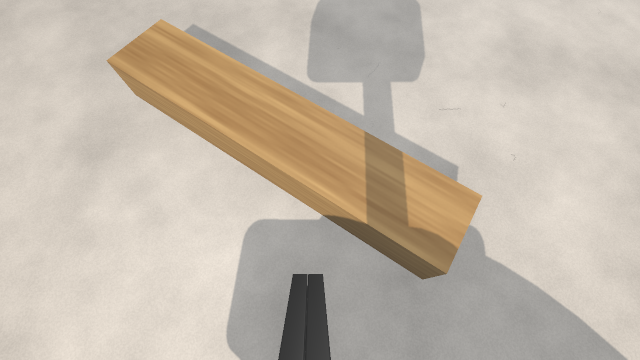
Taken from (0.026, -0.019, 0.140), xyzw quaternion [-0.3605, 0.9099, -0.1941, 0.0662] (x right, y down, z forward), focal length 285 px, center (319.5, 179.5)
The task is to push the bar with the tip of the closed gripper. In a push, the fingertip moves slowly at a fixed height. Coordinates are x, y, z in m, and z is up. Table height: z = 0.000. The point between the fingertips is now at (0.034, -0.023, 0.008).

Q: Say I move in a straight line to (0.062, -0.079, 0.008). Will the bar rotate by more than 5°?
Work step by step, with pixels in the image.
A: The push goes from (307, 282) to (343, 160).
In the image, it goes mostly up.
The center of mass is at (279, 136). Projected to the push's height, it's at (280, 142).
The push's line passes right of the center of mass.
Pushing up, right of the center of mass, turns it counterclockwise.
Answer: Yes.

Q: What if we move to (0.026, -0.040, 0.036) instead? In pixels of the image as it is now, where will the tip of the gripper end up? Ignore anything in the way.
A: (354, 254)
